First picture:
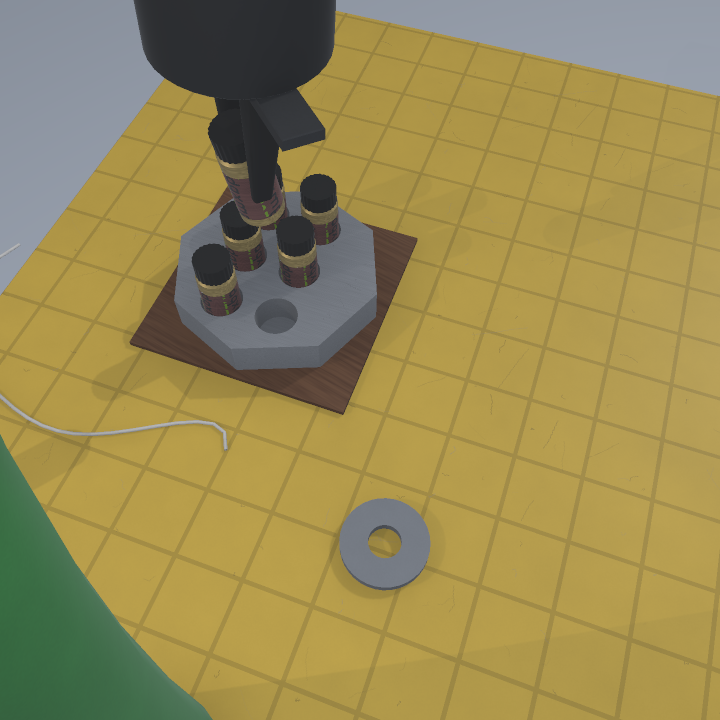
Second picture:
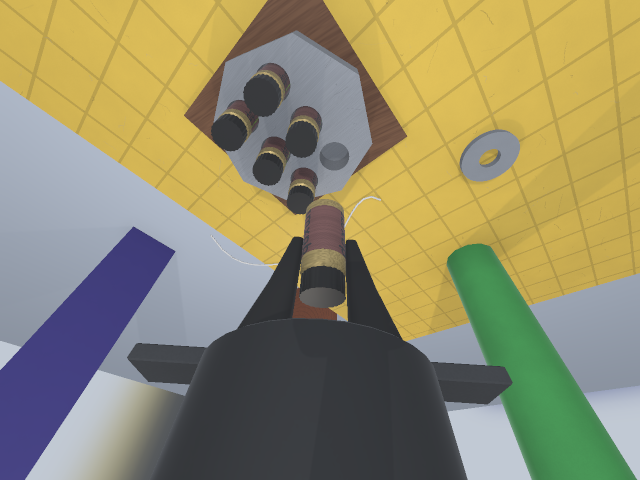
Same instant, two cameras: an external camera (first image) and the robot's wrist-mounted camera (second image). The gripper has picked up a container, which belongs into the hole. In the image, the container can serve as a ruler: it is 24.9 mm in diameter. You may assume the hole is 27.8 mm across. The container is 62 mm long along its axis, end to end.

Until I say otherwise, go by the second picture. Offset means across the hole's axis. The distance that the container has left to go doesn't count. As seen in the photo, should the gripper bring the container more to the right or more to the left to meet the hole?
It should bring it more to the right.
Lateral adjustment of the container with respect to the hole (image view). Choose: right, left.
Right
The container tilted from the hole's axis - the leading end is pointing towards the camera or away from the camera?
towards
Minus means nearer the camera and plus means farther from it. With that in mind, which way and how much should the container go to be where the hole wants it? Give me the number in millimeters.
+4 mm
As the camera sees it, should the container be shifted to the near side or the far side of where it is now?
the far side
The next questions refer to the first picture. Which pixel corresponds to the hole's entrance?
(276, 315)
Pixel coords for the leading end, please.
(263, 209)
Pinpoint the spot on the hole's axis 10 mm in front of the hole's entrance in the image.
(274, 306)
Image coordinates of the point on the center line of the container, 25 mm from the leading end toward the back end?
(251, 179)
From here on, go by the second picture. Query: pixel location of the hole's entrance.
(334, 156)
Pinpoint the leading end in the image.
(325, 211)
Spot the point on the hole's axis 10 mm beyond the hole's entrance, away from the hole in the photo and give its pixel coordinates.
(334, 161)
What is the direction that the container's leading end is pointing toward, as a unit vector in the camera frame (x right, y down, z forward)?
[0.03, -0.78, 0.62]
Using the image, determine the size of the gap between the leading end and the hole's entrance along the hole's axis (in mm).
91
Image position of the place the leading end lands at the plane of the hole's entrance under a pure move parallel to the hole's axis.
(328, 152)
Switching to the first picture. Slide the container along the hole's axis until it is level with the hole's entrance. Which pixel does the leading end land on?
(278, 307)
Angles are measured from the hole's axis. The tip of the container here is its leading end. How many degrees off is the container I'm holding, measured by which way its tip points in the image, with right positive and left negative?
7.8°
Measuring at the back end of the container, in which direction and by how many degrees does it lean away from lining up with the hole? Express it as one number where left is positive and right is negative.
+7.8°
